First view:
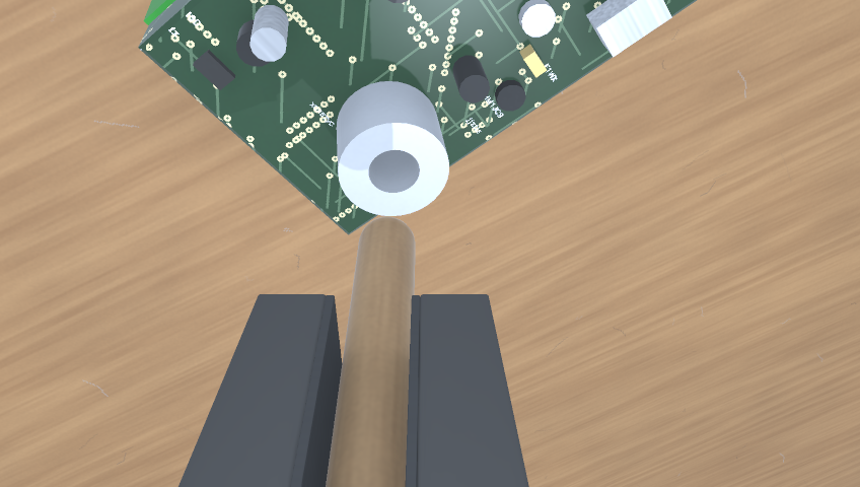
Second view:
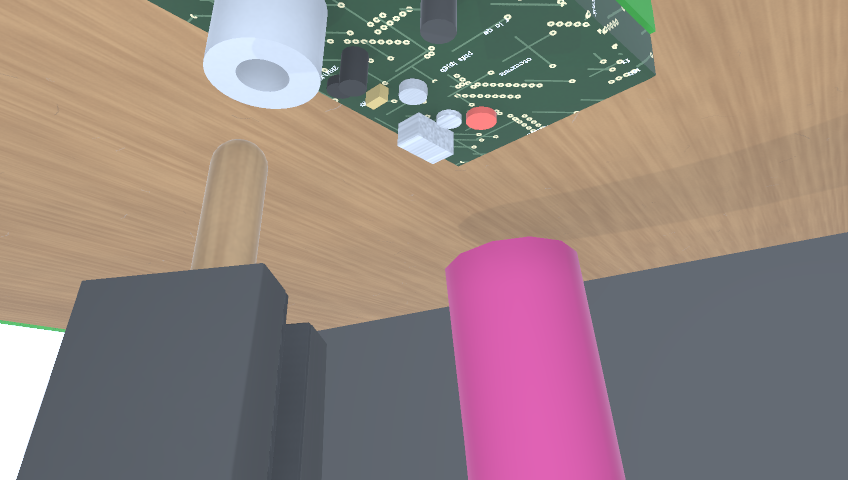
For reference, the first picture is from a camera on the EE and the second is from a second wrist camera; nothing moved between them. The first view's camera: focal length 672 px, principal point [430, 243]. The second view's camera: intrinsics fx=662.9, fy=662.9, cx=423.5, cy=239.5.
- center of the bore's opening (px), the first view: [394, 171]
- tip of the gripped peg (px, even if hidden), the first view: [388, 228]
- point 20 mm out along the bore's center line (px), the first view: [406, 251]
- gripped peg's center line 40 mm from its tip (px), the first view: [370, 461]
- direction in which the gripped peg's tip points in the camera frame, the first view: [0.00, -0.60, 0.80]
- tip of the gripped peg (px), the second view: [242, 145]
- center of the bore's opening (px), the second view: [262, 76]
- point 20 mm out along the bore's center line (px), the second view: [246, 188]
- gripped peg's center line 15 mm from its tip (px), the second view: [229, 232]
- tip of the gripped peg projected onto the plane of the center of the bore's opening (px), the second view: [254, 68]
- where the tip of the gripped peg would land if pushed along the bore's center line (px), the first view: [381, 175]

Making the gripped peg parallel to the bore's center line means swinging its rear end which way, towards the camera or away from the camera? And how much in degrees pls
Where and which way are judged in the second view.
away, 7.7 degrees

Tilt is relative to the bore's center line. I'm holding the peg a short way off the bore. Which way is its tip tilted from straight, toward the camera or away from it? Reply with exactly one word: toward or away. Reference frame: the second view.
away

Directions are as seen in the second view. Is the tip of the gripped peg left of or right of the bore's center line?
left

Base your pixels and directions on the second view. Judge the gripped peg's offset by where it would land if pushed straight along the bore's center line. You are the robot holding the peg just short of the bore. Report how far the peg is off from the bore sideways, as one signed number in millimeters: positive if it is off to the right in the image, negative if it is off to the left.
-1 mm

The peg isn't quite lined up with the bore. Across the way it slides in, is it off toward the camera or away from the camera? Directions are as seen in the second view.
toward

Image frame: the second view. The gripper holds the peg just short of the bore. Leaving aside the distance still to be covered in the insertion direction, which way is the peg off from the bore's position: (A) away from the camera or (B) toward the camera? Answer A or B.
B

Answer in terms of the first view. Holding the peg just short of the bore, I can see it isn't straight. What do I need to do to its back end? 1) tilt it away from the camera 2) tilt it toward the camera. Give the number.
1
